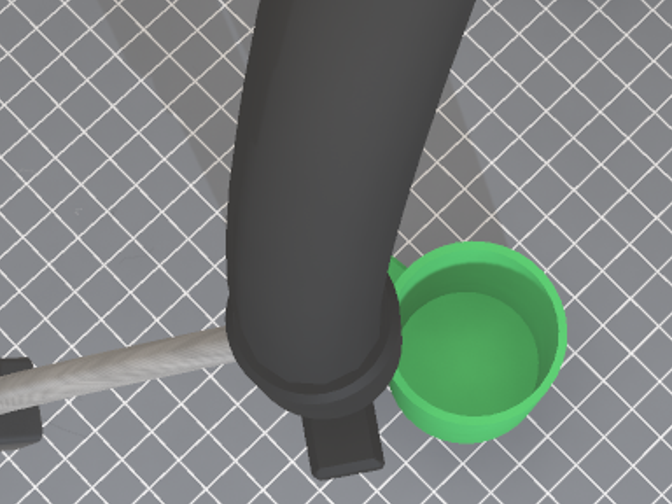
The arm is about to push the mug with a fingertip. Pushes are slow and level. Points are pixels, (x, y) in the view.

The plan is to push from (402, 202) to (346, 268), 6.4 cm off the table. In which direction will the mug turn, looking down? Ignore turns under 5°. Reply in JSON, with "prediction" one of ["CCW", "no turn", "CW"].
{"prediction": "CCW"}
